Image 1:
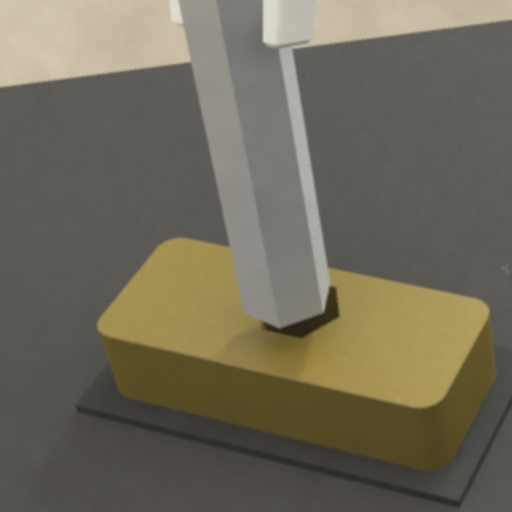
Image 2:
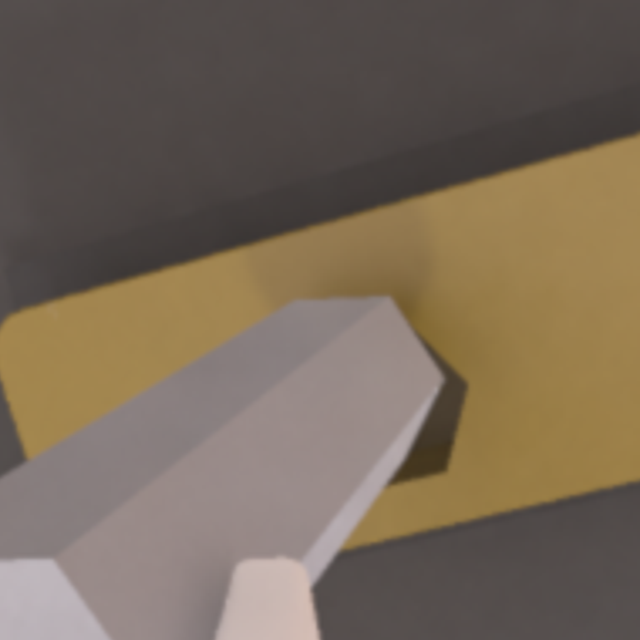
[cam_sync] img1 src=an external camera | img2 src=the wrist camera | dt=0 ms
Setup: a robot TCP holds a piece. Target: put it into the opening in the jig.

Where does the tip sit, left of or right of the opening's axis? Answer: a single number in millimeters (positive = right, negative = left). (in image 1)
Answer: -2.6
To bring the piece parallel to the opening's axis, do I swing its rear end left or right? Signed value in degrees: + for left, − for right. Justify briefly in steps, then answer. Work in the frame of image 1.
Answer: Tip at [287, 297]
50 mm back along its center line: [260, 150]
If it were straight, that would be at [256, 155]
The difference has a component of 4.7 px right
At about 3.92 px/mm, that's 4.7 / 3.92 = 1.2 mm
Its rear end leans asin(1.2 / 50) = 1° that way, so its tip points left
Answer: +1
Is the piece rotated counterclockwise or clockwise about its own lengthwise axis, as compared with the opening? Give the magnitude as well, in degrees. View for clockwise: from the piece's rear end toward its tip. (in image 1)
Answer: clockwise, 12°
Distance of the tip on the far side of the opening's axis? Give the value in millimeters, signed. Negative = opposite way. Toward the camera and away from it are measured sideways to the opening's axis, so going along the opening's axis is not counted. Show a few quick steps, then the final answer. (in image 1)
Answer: Image 1: tip at [287, 297], opening at [298, 307]
Image 2: tip at [348, 381], opening at [380, 406]
Let g be the gap along the axis, d the offset away from image 1's camera, and s the offset to the right in image 1
s ≈ -2.6 mm
In image 1 it looks 3.4 mm out along the axis: 0.75 g + 0.66 d = 3.4
In image 2 it looks -5.3 mm across the axis (down is positive): 0.99 d + 0.15 s = -5.3
Solving: g = 8.9 mm, d = -5.0 mm
Answer: -5.0
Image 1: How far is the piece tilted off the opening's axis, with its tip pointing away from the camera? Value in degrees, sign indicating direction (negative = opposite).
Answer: -2
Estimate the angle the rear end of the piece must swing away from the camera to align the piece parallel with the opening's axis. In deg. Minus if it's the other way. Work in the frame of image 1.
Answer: -2
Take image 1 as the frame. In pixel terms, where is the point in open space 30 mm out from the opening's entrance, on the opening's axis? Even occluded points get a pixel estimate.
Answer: [281, 227]
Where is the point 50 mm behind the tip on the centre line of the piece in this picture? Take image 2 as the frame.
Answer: [232, 489]
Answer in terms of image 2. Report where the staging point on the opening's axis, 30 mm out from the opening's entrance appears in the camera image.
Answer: [325, 455]
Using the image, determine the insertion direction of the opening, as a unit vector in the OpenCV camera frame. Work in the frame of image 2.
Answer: [0.15, -0.19, 0.97]
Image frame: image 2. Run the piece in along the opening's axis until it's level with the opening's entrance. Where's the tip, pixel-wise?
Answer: [364, 369]
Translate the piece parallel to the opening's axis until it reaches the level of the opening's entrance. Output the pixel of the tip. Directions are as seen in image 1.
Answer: [292, 321]
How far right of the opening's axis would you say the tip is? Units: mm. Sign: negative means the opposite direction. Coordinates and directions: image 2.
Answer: -2.2
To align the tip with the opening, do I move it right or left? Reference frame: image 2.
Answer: right
